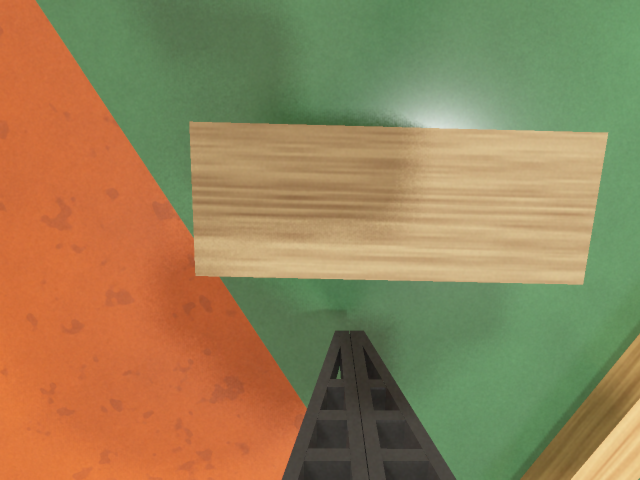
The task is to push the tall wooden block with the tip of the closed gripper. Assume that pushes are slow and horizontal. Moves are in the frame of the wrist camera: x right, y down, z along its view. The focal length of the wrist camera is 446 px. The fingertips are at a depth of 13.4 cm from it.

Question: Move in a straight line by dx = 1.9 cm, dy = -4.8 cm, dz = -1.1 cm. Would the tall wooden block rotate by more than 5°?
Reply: Yes

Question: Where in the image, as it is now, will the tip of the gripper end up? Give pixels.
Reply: [421, 176]

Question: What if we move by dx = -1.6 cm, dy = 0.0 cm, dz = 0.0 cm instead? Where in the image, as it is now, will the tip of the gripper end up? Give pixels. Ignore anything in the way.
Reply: [297, 339]

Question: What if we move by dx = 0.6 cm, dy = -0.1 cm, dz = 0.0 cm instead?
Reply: [369, 337]
